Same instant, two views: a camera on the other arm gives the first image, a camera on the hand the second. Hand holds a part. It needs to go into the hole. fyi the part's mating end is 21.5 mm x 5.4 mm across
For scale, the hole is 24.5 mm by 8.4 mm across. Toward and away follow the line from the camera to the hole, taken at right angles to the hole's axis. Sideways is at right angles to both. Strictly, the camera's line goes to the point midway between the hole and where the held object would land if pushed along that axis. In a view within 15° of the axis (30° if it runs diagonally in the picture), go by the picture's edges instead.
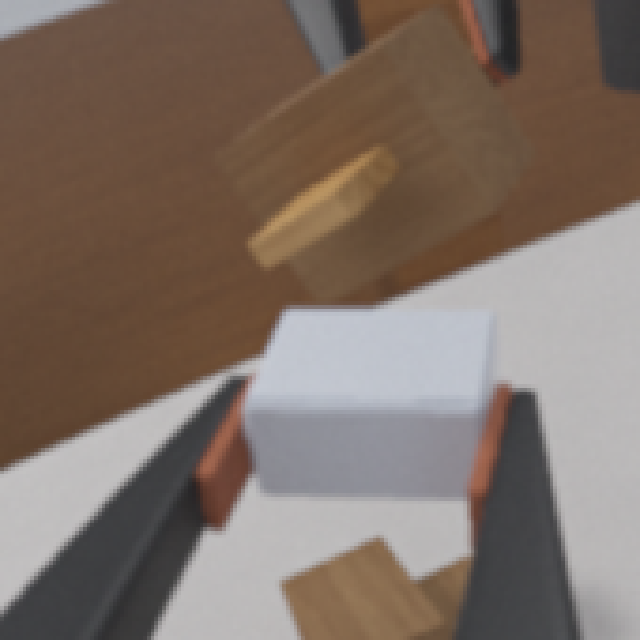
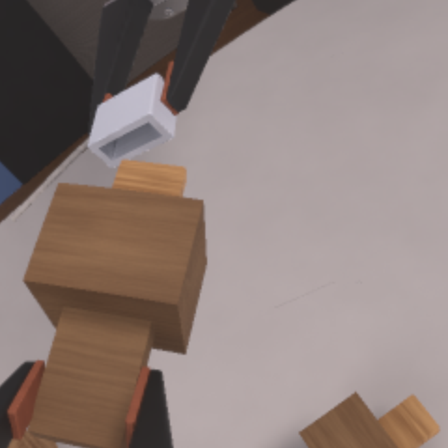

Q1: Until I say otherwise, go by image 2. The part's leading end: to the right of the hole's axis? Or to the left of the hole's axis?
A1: Right
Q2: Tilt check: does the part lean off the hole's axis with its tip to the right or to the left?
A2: Right
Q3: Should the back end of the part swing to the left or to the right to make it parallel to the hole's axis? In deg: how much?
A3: Right, 7 degrees
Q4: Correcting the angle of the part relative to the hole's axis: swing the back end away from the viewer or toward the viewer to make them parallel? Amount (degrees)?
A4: Toward, 9 degrees
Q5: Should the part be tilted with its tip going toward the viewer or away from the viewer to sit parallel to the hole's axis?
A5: Away
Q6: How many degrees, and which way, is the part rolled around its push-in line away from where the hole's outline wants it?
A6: 33° clockwise.
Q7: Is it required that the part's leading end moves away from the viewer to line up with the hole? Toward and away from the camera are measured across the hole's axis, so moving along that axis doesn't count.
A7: Yes
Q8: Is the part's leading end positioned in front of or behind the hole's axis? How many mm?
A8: In front, 18.6 mm
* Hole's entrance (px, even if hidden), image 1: (392, 354)
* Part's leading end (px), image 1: (298, 231)
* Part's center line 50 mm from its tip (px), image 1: (398, 135)
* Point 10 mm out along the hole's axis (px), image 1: (402, 320)
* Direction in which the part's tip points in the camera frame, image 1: [-0.22, 0.55, -0.80]
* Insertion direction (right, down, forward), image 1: [-0.03, 0.59, -0.81]
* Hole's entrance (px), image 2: (129, 142)
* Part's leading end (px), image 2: (154, 167)
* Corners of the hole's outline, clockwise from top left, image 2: (98, 148), (148, 122), (162, 136), (112, 160)
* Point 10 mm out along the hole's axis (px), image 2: (126, 160)
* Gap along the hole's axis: 30.0 mm
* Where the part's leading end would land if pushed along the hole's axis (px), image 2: (163, 110)
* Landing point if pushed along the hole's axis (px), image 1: (255, 319)
